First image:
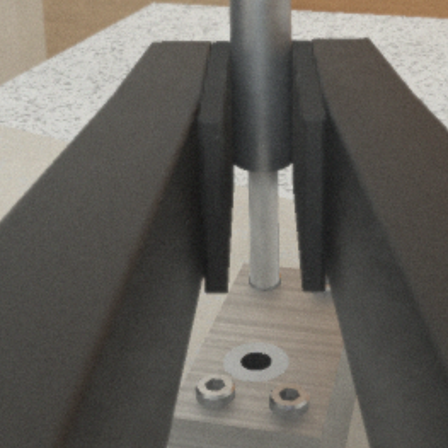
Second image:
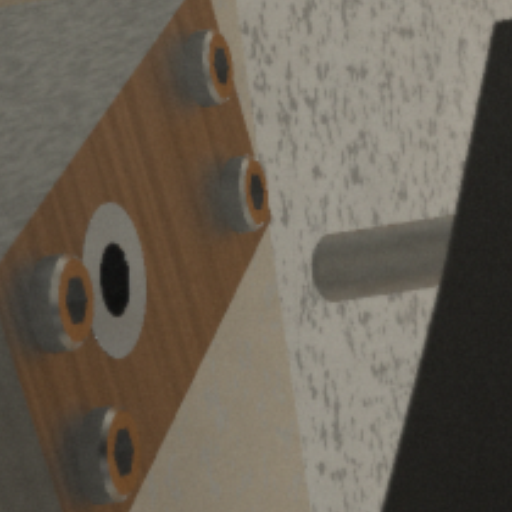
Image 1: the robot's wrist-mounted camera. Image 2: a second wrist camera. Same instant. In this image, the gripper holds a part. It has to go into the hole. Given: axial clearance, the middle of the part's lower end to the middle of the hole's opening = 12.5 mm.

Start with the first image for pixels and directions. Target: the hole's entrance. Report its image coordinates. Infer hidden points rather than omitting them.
[256, 361]
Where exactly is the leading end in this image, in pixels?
[264, 283]
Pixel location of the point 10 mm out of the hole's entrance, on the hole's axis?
[254, 298]
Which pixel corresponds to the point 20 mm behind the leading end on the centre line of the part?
[262, 146]
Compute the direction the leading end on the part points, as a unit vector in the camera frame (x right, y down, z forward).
[0.02, 0.96, 0.28]
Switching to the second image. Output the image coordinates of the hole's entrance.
[114, 279]
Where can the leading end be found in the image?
[319, 270]
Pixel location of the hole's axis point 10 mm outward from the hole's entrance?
[272, 255]
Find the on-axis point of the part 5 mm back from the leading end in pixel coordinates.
[399, 257]
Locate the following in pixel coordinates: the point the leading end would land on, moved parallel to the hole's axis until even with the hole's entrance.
[120, 300]
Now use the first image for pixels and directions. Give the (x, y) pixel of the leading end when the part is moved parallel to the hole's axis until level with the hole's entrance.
[266, 362]
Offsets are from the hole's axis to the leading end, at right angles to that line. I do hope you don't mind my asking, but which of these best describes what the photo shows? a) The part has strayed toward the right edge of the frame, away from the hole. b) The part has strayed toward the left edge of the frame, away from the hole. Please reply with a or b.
a
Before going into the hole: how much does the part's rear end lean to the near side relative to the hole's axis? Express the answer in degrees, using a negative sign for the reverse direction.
0.0
